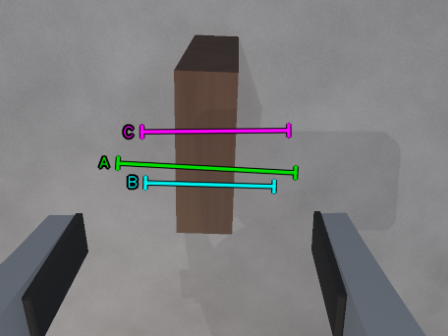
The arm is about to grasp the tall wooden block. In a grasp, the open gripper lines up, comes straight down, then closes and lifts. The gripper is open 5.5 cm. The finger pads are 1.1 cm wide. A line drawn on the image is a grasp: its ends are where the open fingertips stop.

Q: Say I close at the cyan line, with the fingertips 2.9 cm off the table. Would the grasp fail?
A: No.
